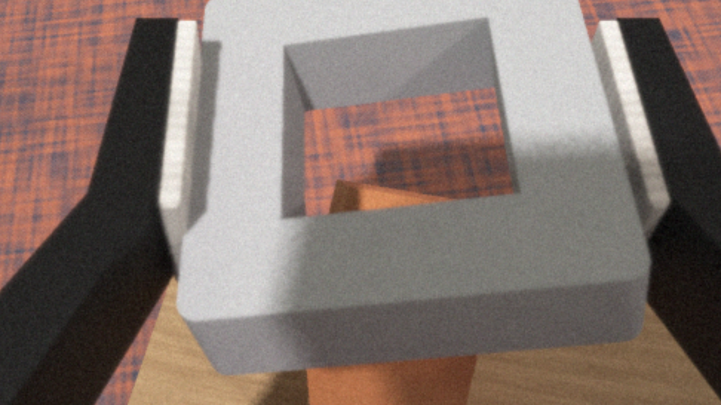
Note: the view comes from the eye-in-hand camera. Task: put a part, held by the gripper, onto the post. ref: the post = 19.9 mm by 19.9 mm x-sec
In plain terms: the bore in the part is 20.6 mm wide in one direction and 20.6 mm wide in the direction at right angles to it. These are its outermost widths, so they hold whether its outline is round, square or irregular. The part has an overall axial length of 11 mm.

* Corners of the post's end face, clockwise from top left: (349, 186), (477, 208), (462, 330), (322, 303)
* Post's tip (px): (402, 254)
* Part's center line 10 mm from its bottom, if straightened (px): (409, 119)
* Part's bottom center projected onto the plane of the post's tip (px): (398, 273)

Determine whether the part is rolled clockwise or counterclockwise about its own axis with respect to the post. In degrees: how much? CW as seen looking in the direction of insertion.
Counterclockwise, 13 degrees

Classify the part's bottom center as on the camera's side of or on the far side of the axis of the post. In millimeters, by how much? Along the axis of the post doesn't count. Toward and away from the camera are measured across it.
Camera's side, 2.5 mm
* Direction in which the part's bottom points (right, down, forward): [0.20, 0.67, 0.71]
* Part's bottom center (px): (405, 178)
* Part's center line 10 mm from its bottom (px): (392, 118)

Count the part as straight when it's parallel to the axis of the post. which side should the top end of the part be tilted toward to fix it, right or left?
right

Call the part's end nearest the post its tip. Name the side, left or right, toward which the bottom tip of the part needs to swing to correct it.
left
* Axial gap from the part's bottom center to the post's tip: 20.1 mm

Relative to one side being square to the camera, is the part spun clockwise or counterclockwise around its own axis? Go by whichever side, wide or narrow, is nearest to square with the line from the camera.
Clockwise
